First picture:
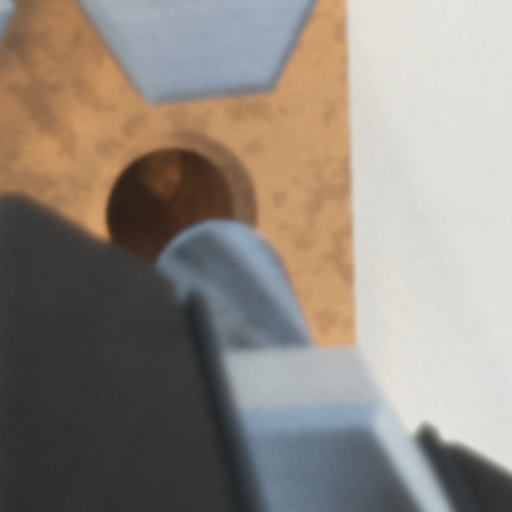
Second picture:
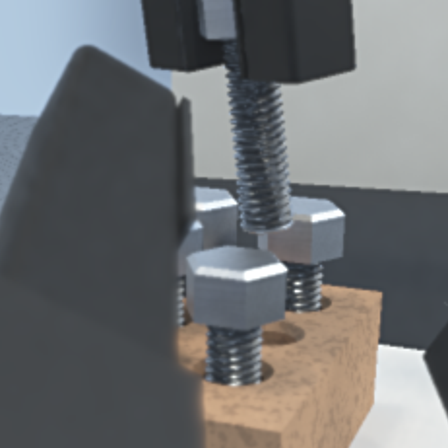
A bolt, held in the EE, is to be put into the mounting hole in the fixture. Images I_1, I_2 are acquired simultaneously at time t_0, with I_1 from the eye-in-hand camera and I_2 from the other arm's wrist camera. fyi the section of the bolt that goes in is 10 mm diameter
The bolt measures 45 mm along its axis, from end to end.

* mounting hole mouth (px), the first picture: (173, 217)
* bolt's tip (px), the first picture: (218, 283)
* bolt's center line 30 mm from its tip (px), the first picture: (266, 439)
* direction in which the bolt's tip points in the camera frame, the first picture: [-0.03, -0.46, 0.89]
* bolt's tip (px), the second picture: (267, 226)
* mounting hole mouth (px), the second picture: (268, 332)
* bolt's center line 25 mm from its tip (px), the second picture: (254, 90)
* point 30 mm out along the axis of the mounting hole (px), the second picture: (273, 178)
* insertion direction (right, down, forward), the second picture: [-0.02, 0.94, 0.34]
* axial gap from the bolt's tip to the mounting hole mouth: 21 mm
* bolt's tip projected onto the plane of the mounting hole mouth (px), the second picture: (264, 333)
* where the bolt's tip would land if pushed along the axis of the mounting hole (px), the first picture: (166, 225)
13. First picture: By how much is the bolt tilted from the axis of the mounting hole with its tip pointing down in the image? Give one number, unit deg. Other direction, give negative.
-5
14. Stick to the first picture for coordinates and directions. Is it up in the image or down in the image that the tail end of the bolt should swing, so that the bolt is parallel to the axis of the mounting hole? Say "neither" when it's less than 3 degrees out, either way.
up
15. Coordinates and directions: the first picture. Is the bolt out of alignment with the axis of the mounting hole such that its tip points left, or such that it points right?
right
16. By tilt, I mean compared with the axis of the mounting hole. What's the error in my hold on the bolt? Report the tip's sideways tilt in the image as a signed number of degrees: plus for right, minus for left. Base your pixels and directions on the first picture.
6°
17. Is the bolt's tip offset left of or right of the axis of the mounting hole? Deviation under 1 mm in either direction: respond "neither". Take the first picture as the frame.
neither
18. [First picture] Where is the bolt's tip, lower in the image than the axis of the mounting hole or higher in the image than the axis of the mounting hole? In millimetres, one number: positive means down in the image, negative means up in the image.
1
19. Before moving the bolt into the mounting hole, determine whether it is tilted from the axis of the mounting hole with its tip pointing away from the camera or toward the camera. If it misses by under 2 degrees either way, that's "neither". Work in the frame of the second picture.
away
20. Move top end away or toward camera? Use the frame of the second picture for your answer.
away
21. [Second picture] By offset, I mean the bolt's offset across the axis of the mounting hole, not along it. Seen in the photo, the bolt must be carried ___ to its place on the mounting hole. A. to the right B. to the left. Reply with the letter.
A
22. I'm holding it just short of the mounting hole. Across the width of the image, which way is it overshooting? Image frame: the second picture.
To the left.
